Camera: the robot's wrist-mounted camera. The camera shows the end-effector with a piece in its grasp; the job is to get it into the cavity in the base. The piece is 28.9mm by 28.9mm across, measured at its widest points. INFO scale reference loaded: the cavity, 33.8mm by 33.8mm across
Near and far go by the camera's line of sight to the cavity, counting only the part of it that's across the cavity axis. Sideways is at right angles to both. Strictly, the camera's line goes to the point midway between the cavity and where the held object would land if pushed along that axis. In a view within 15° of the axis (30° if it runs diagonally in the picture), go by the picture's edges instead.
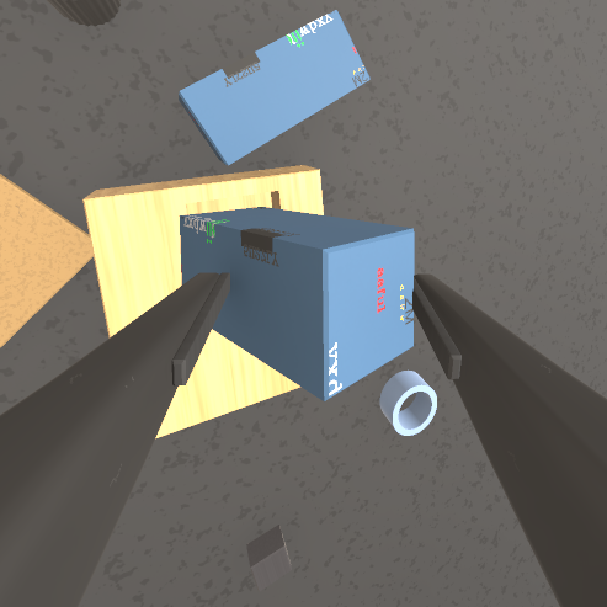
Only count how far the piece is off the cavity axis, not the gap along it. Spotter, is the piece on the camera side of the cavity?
Yes
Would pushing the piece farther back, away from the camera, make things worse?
No
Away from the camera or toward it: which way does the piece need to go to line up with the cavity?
away
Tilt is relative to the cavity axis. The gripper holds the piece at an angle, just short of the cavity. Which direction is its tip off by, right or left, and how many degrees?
Left, 22 degrees
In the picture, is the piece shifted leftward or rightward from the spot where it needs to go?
It's shifted leftward.
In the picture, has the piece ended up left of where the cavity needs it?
Yes
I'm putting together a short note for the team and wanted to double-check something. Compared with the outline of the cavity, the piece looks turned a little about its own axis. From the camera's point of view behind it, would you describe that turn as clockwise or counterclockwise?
Clockwise
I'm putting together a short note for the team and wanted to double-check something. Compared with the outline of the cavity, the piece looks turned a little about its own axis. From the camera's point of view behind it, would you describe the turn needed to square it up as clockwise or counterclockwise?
Counterclockwise
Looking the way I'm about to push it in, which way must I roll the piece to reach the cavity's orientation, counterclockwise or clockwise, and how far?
Counterclockwise, 7°.
